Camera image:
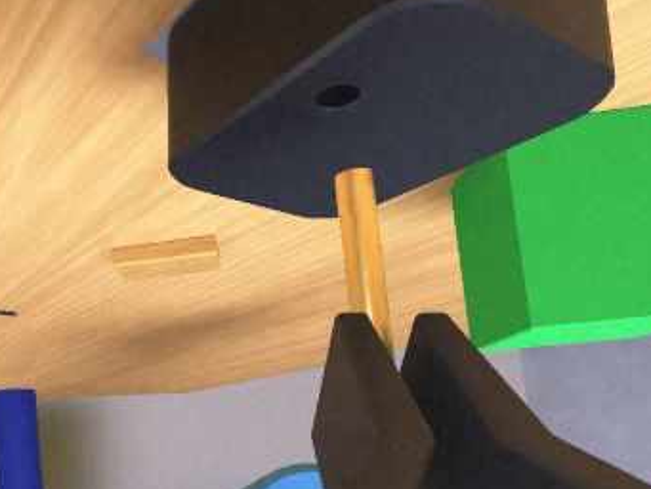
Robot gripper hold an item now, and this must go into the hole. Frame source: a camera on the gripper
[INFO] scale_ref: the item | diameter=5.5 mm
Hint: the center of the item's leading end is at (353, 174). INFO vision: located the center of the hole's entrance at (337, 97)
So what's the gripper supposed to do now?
Swing the item's rear end 3 degrees left and 6 degrees to the near side, pivoting on its tip. Shift the item 1.7 mm left and 3.0 mm to the near side. Then guide it straight in.
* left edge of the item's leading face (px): (334, 178)
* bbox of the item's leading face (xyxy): [334, 167, 372, 181]
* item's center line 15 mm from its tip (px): (364, 271)
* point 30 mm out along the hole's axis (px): (347, 290)
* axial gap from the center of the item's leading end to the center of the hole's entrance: 11.2 mm
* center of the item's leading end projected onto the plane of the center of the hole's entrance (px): (349, 106)
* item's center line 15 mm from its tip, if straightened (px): (358, 270)
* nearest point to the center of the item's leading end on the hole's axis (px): (341, 168)
